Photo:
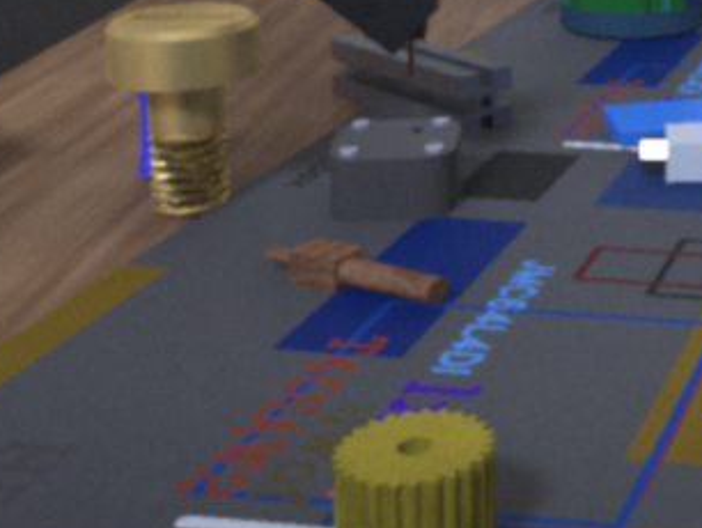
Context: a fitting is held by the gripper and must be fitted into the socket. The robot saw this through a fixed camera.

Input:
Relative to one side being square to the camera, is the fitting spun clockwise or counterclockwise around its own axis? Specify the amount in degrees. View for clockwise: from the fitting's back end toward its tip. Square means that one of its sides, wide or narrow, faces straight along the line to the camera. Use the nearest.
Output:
Hard to tell from this view: probably between 44° clockwise and 10° counterclockwise. I'd look again from closer, or from another side.
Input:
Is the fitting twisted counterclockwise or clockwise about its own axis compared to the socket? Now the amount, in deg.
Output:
Can't tell exactly from this view: somewhere between 45° clockwise and 9° counterclockwise. A closer look or another angle would help.
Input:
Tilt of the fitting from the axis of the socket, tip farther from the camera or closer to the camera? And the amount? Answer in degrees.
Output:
Unclear from this view: somewhere between 7° closer and 22° farther. I'd look again from closer, or from another side.
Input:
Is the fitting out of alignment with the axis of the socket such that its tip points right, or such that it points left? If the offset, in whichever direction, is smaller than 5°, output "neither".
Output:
neither
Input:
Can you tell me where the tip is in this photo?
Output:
(411, 72)
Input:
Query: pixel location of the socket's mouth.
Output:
(417, 130)
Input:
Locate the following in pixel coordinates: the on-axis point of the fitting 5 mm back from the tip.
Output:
(411, 55)
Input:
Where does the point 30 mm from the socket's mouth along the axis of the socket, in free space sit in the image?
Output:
(415, 26)
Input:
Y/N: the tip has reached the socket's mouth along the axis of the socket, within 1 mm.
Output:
no
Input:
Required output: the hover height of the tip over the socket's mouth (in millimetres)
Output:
16.9
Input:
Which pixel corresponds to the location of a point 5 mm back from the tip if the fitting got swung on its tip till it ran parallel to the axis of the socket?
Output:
(411, 54)
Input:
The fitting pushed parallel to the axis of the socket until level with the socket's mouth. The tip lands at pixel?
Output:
(412, 130)
